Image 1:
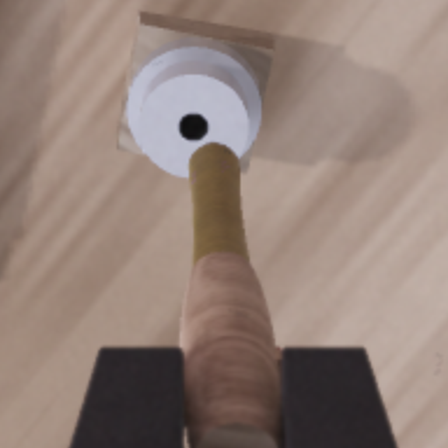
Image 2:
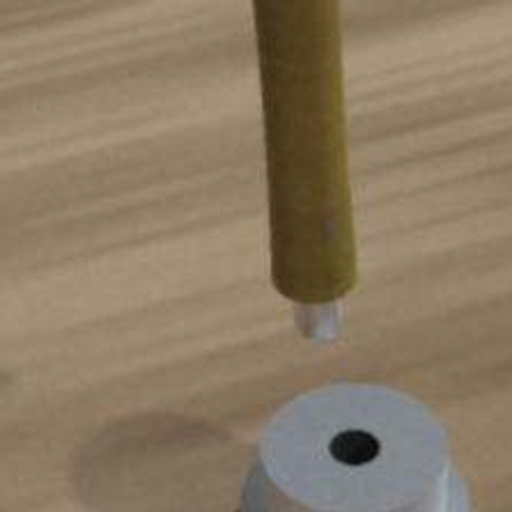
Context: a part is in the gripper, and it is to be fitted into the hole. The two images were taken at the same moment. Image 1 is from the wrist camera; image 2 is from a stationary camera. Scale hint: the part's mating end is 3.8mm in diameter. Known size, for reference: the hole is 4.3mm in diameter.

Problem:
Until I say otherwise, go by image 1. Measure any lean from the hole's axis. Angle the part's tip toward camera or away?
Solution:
toward
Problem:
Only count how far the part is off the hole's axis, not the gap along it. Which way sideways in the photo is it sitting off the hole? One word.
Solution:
right
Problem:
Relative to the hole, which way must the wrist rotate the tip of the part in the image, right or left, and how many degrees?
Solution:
Right, 2 degrees
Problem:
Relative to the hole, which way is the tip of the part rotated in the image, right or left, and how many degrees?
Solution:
Left, 2 degrees
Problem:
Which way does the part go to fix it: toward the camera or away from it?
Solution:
Away from the camera, 1 mm.
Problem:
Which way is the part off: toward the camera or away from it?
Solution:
Toward the camera, 1 mm.
